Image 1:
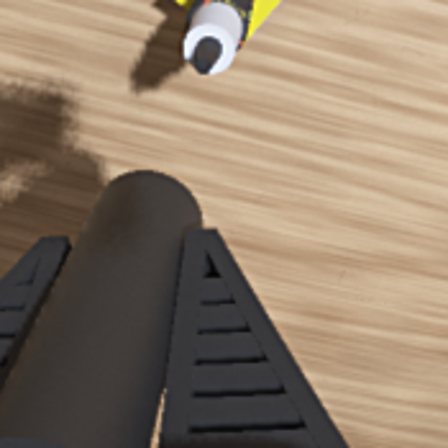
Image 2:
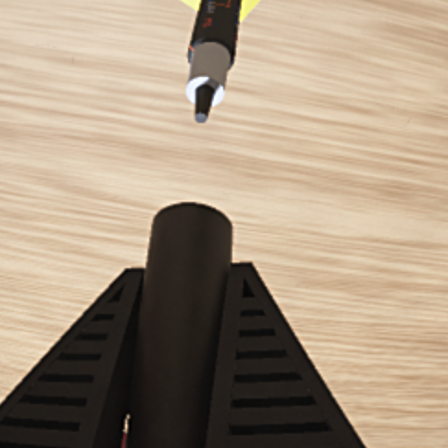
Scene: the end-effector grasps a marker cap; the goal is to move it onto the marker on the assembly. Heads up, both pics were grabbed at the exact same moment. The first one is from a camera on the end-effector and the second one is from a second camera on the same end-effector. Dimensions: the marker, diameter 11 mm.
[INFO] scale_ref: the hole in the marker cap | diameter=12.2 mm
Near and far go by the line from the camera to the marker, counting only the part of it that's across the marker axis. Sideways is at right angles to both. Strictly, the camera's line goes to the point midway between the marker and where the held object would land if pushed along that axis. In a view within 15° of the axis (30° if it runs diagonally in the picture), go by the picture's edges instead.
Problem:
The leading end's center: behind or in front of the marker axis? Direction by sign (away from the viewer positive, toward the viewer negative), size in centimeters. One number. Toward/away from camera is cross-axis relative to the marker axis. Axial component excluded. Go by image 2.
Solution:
-0.91

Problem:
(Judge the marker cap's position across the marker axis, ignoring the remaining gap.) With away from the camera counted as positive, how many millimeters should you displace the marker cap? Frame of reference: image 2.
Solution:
9.1 mm

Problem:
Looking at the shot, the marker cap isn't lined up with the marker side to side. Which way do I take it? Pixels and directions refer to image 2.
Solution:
Left

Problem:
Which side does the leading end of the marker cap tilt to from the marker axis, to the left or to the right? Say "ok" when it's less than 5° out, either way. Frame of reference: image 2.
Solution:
ok
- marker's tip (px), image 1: [203, 66]
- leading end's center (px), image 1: [149, 218]
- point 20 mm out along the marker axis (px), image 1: [189, 105]
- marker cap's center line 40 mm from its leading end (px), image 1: [76, 419]
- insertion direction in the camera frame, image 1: [0.00, -0.38, 0.92]
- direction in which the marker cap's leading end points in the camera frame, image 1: [0.03, -0.38, 0.92]
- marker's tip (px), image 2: [200, 118]
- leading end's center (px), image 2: [192, 227]
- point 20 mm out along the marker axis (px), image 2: [191, 177]
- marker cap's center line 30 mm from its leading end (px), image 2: [180, 378]
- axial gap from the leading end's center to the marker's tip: 4.09 cm
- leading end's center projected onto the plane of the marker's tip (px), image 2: [211, 90]
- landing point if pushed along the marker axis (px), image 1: [186, 110]

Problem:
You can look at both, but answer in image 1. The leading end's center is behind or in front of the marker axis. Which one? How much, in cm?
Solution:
behind, 0.92 cm
